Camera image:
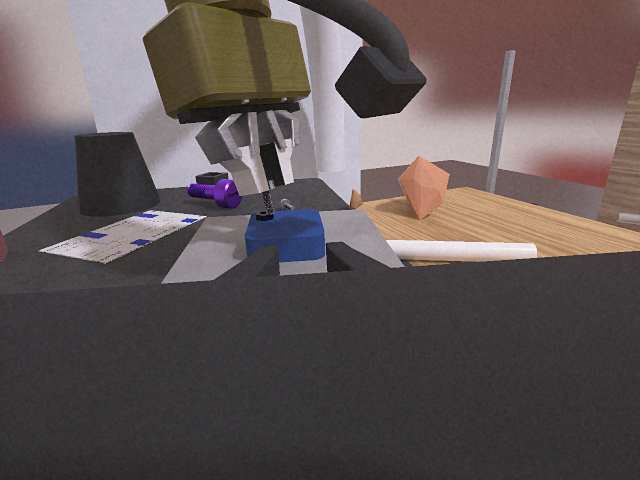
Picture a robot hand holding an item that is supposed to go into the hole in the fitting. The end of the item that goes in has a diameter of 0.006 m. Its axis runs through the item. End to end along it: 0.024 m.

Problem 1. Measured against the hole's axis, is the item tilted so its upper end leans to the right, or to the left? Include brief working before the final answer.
Tip at (270, 213)
10 mm back along its center line: (267, 200)
If it were straight, that would be at (269, 200)
The difference has a component of 2.1 px to the left
At about 1.41 px/mm, that's 2.1 / 1.41 = 1.5 mm
Its upper end leans asin(1.5 / 10) = 9° that way, so its tip points to the right
=> left
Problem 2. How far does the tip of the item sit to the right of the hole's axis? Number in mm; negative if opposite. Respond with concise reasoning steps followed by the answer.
Tip at (270, 213), hole at (264, 212)
Gap along the axis ≈ 0.7 mm
Pushed straight in, it lands at (270, 214)
Its miss has a component of 5.9 px to the right
Scale that way ≈ 1.38 px/mm
Offset = 5.9 / 1.38 = 4.3 mm
=> 4.3
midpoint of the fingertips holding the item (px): (267, 188)
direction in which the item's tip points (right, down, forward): [0.19, 0.95, 0.26]
